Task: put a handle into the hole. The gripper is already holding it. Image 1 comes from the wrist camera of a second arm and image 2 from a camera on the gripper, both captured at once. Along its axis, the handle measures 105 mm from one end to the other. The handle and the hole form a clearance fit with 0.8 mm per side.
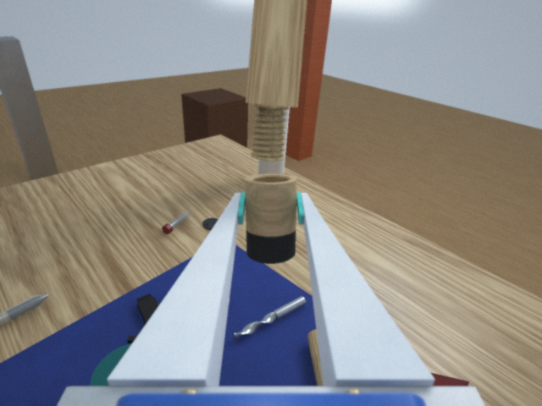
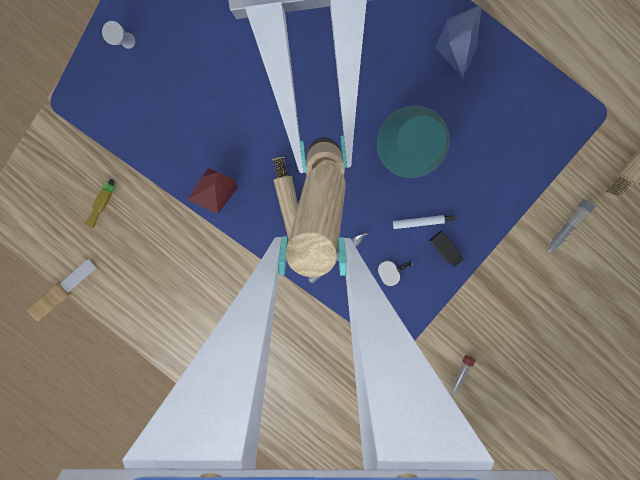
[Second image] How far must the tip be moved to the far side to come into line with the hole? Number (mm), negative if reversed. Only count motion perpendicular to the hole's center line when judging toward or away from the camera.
2.5

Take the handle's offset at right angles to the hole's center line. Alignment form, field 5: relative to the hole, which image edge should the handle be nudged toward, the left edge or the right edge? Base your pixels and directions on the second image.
Left edge

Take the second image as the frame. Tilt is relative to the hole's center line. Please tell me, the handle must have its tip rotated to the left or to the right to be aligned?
To the left.

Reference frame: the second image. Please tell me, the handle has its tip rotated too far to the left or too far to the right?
Too far to the right.

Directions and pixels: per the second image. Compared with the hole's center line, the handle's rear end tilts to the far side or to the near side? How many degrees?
near side, 1 degree

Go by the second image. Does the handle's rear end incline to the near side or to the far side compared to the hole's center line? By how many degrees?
near side, 1 degree

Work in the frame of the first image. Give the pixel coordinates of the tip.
(267, 158)

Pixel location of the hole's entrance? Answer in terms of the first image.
(270, 178)

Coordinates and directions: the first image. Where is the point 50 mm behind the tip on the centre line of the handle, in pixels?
(277, 40)

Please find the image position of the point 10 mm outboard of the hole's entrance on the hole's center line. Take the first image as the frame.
(270, 157)

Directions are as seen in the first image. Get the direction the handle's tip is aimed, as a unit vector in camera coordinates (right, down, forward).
[-0.09, 0.96, 0.28]

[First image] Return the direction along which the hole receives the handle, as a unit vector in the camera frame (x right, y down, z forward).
[0.00, 0.97, 0.26]

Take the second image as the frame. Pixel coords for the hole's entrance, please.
(325, 170)

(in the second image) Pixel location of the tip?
(327, 171)

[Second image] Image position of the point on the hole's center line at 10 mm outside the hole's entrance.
(325, 175)

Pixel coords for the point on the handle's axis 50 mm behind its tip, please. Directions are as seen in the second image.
(321, 202)

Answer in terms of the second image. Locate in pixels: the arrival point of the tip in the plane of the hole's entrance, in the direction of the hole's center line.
(327, 166)

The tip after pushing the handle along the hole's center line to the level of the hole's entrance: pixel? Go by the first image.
(267, 179)
